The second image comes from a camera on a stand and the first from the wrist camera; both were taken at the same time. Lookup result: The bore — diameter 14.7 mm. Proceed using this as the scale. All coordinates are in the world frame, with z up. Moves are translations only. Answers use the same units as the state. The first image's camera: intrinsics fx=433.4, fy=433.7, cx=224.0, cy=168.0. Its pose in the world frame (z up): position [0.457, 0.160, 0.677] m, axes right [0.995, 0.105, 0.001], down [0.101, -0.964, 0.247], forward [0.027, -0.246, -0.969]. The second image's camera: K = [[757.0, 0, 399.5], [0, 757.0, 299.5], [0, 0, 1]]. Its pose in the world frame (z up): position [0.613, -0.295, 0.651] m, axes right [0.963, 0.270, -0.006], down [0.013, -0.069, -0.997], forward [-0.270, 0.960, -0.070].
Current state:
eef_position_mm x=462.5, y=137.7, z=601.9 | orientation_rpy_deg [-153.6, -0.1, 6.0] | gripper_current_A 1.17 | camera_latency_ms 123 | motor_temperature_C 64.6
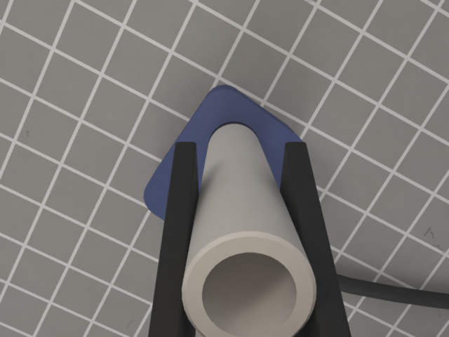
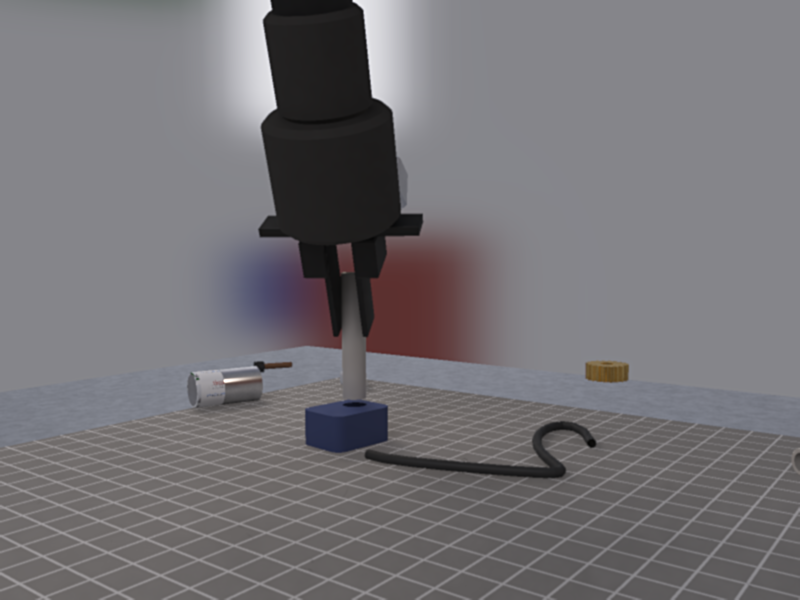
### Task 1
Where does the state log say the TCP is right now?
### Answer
x=462.5, y=137.7, z=601.9
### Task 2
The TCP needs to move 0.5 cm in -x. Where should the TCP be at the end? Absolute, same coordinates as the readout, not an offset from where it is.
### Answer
x=457.5, y=137.7, z=601.9
